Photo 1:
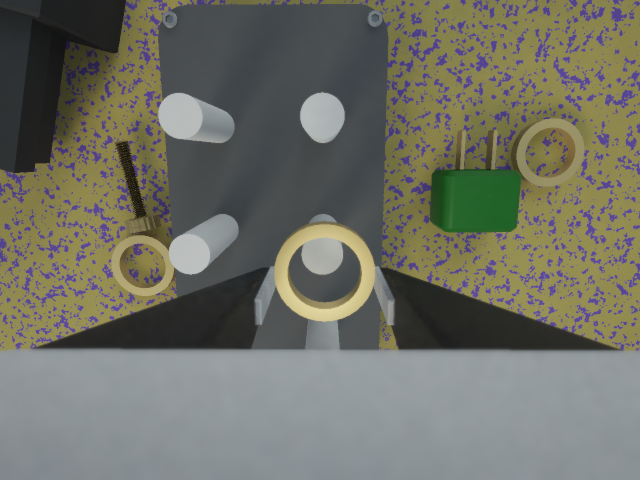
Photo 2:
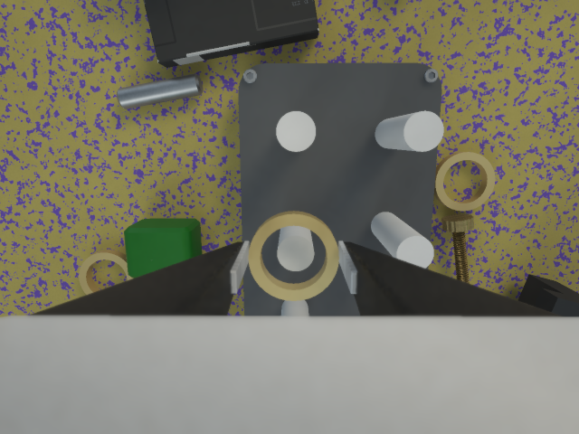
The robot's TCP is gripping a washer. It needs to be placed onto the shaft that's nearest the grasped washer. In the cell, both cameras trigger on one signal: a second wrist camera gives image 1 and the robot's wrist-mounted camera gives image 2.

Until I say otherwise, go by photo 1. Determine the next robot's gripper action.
It's lined up and straight, so guide it straight on.
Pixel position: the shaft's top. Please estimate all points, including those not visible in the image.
(322, 254)
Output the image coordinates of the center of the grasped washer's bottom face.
(324, 268)
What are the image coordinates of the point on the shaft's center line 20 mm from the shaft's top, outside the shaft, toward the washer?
(321, 272)
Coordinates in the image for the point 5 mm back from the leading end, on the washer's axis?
(324, 273)
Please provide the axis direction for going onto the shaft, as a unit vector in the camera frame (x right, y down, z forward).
[0.01, -0.20, 0.98]
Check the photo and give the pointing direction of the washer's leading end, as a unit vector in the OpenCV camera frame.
[0.01, -0.21, 0.98]
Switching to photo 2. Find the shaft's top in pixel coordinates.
(295, 253)
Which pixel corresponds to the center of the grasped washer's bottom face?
(293, 253)
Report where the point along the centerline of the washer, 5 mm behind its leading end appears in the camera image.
(293, 257)
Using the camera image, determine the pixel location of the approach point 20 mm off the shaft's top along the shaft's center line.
(296, 273)
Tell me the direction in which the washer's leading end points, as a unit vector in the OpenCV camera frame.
[0.01, -0.19, 0.98]
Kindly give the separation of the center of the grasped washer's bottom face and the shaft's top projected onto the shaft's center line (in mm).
7.6 mm
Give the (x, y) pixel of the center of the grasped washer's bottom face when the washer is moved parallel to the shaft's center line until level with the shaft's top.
(293, 247)
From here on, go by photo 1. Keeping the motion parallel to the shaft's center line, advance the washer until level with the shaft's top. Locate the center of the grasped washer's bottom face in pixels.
(324, 262)
